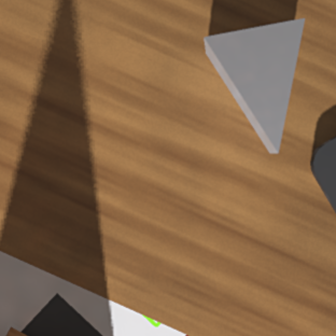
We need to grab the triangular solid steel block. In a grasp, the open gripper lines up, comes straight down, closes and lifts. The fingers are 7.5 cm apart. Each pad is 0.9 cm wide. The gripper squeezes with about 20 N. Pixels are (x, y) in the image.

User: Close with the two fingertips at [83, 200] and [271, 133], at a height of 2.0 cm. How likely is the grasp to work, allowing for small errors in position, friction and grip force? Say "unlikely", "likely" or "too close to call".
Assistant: unlikely
